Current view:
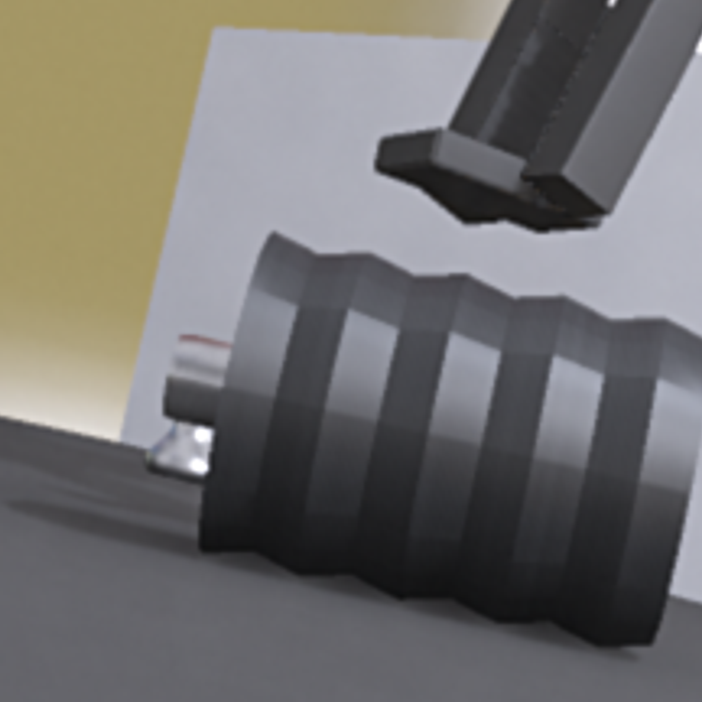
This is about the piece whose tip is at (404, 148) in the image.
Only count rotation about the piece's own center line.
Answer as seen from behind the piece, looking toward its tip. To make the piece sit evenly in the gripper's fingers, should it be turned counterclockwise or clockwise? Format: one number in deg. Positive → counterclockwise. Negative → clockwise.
1
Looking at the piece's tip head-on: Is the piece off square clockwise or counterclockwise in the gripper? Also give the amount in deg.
Counterclockwise, 1°
